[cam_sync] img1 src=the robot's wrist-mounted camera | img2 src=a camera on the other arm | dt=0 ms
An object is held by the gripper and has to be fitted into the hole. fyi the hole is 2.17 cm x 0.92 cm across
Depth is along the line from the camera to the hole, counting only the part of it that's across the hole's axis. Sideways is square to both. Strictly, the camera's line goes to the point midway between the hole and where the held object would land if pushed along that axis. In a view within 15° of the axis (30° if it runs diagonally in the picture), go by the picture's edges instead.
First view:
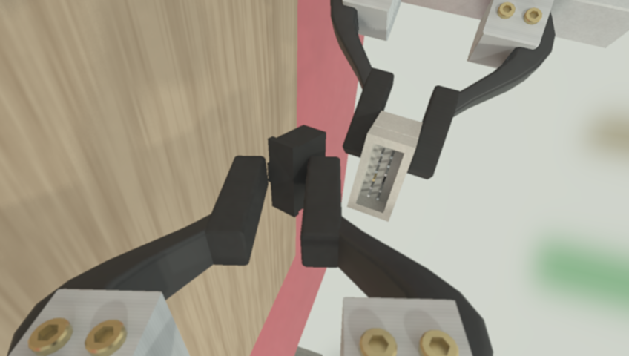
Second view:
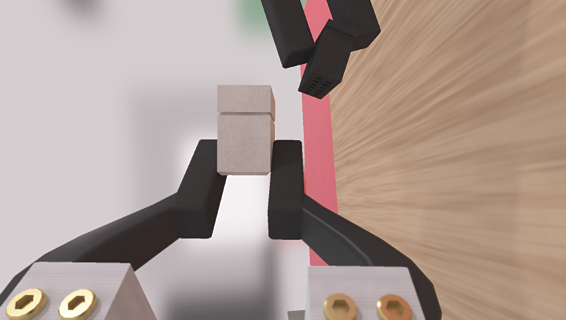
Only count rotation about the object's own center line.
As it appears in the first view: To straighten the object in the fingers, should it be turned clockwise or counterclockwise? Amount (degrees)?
Counterclockwise, 2°
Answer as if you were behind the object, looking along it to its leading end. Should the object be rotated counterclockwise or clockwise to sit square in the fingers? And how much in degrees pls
Counterclockwise, 2°
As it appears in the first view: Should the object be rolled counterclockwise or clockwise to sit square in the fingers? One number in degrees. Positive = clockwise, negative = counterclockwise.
-2
